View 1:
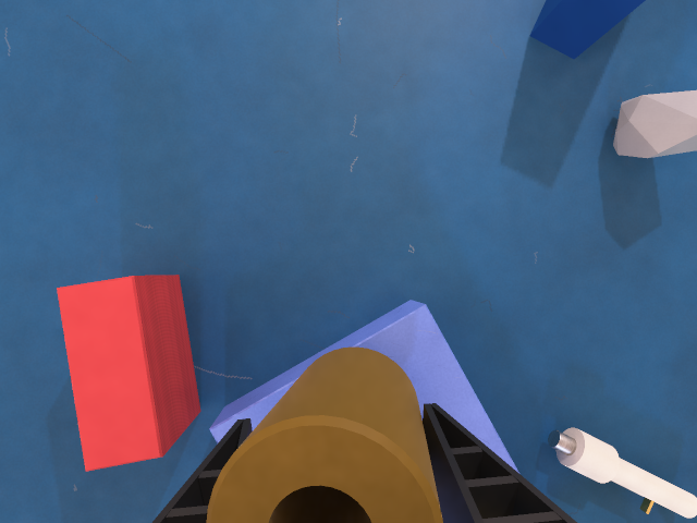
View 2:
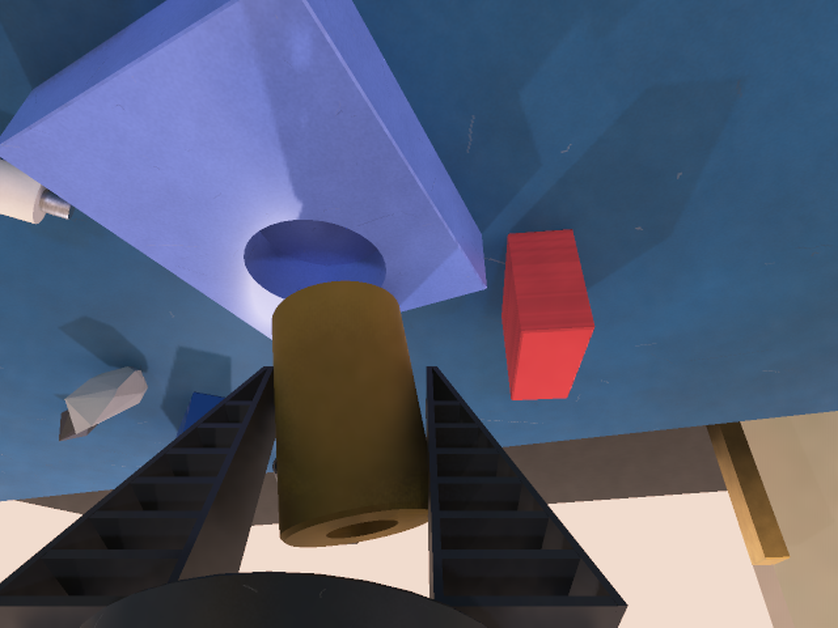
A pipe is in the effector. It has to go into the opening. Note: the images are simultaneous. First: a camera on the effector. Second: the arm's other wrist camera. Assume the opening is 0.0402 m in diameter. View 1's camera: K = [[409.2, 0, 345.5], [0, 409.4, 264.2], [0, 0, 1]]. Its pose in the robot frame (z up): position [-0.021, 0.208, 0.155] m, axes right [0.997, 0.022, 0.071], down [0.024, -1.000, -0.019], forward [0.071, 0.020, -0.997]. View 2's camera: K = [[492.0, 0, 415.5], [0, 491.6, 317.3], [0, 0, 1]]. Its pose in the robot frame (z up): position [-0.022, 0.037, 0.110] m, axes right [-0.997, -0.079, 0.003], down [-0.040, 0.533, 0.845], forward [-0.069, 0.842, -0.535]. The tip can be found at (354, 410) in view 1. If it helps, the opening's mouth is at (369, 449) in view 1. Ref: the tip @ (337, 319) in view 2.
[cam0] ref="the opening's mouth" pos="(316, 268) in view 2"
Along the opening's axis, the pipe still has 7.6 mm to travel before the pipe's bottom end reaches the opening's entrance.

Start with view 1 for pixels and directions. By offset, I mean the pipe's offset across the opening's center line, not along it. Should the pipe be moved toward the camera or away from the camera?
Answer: away from the camera
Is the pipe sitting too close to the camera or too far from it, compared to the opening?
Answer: Too close
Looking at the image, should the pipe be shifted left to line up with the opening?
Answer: No
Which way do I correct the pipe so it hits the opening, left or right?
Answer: right
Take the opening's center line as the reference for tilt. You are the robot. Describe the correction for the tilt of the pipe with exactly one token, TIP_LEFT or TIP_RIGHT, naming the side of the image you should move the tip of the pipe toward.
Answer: TIP_LEFT
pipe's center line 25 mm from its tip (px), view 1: (345, 445)
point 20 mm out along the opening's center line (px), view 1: (379, 481)
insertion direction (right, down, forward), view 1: [-0.07, 0.02, 1.00]
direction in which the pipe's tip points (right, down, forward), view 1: [0.11, 0.02, 0.99]
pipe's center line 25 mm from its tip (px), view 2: (346, 394)
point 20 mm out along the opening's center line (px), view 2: (308, 328)
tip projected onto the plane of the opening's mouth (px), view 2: (339, 298)
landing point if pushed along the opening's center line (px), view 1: (352, 402)
